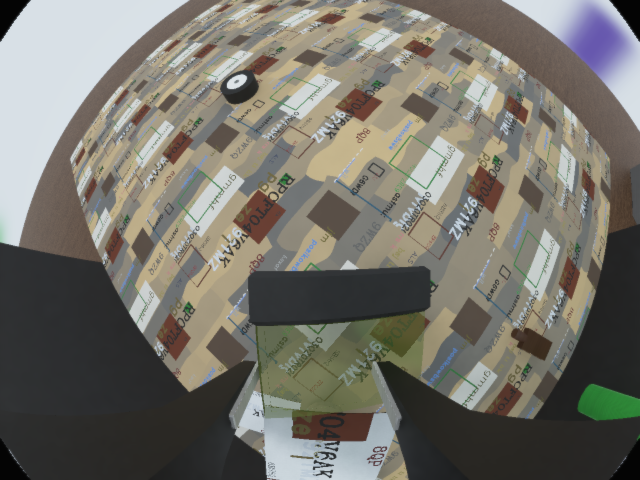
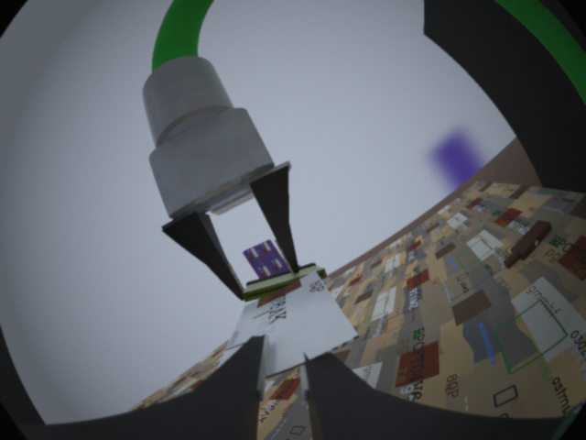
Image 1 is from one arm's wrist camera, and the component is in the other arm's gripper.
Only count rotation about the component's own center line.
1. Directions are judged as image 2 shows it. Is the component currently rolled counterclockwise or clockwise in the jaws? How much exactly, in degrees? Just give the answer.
27° counterclockwise

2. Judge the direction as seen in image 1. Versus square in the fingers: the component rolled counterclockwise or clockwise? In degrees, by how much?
27° clockwise

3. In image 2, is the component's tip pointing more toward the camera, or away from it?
Away
